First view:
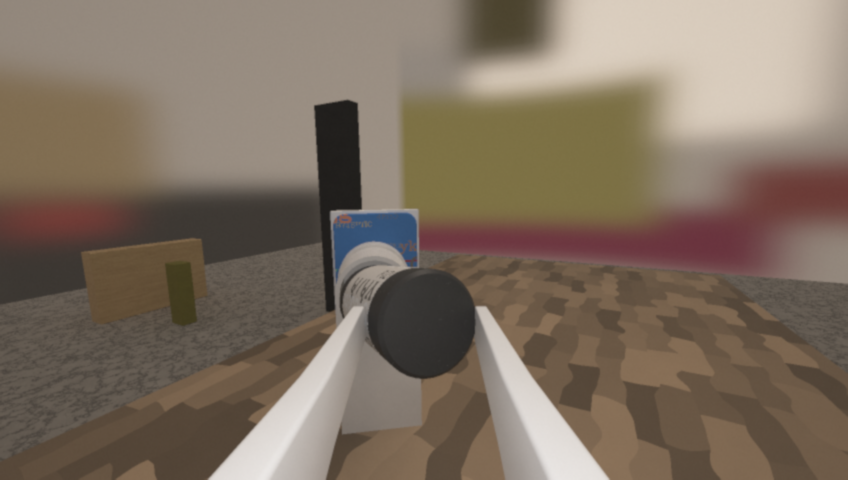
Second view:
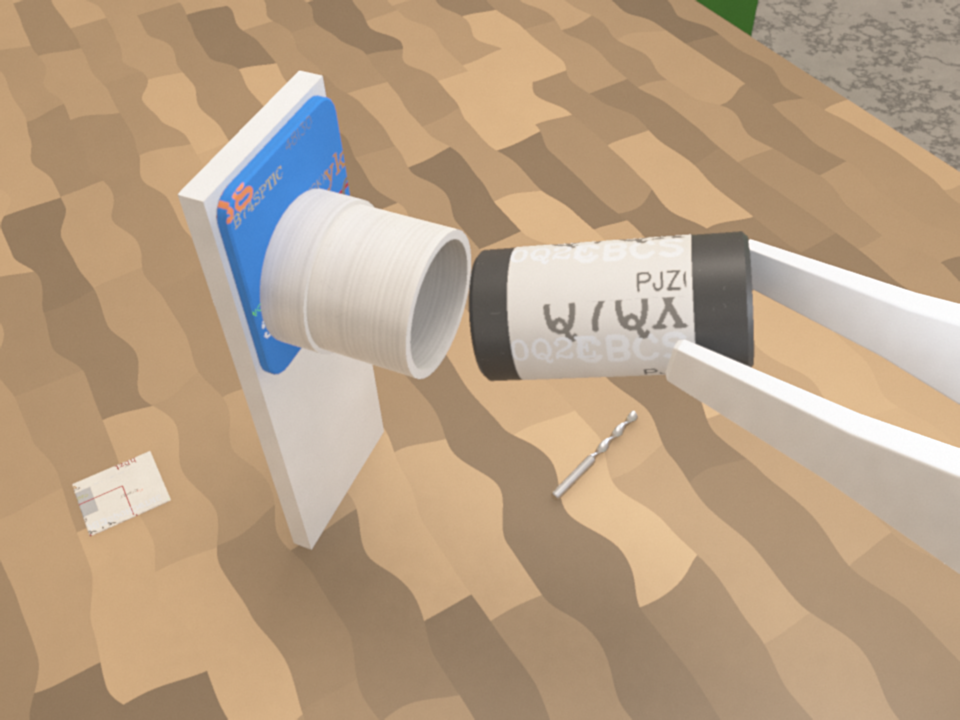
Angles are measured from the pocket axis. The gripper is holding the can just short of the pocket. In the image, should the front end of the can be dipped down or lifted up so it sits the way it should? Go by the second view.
up
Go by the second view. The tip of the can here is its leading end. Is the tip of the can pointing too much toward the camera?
Yes
